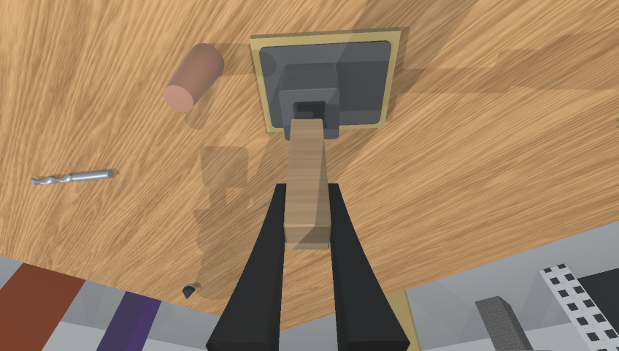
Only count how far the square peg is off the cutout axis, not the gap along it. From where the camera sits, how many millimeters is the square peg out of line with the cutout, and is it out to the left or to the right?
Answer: 2 mm, to the left
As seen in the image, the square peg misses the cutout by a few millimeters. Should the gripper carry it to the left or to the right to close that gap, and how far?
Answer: To the right, 2 mm
